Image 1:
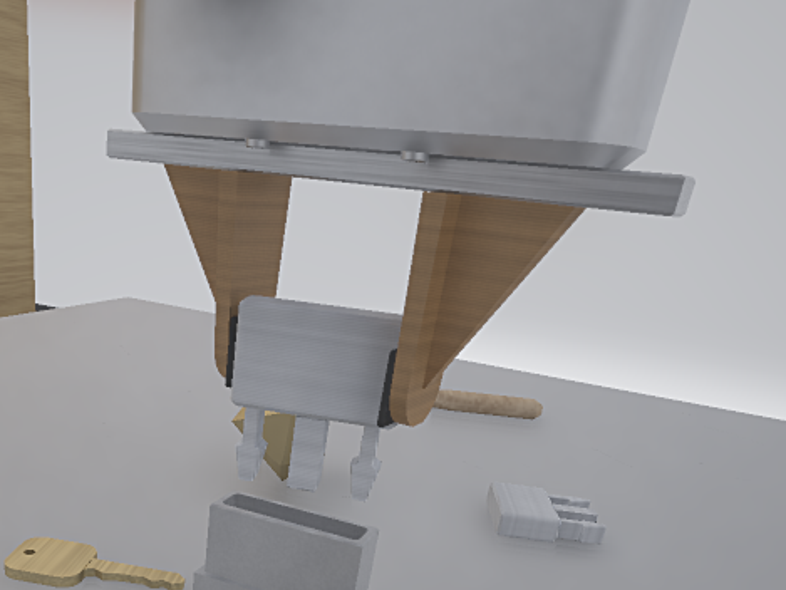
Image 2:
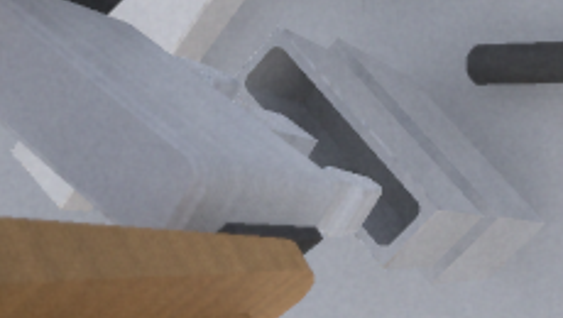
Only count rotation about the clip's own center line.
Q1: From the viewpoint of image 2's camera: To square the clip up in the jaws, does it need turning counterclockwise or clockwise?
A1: clockwise

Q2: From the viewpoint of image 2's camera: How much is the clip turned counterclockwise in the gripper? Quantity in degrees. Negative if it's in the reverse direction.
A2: 20

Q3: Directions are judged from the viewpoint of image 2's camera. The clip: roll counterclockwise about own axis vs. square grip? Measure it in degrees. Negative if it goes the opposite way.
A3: 20
